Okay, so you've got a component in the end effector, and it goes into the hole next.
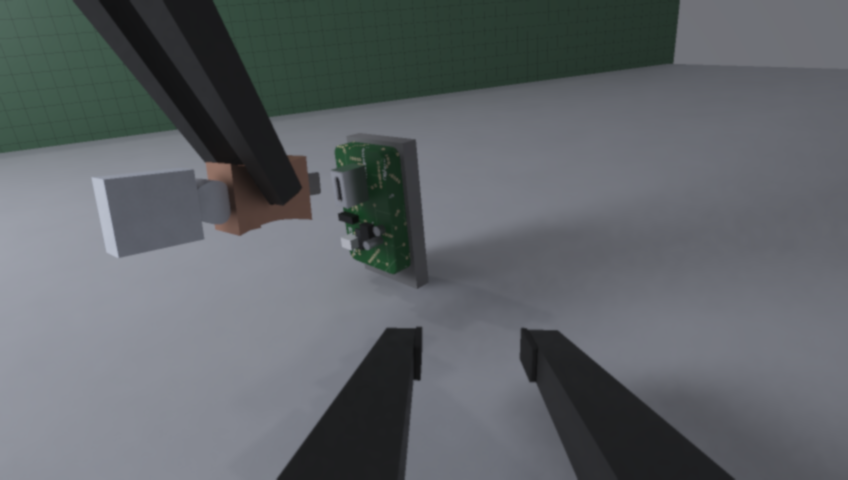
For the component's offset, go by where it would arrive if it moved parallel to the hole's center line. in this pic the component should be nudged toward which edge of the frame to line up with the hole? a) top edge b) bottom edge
b
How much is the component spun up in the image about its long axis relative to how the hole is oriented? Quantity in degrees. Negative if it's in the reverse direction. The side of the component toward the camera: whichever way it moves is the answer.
4
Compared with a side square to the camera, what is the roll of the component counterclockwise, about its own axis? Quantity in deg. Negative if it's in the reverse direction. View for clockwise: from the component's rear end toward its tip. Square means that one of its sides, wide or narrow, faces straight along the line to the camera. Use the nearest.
-9
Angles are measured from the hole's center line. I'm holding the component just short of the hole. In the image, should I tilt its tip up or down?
Up
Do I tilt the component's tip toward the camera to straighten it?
Yes.
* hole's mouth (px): [338, 189]
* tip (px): [319, 182]
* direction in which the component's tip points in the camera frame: [0.66, -0.20, 0.72]
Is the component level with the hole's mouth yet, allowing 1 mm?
no
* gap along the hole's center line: 0.0079 m
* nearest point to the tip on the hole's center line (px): [322, 194]
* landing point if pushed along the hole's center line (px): [334, 178]
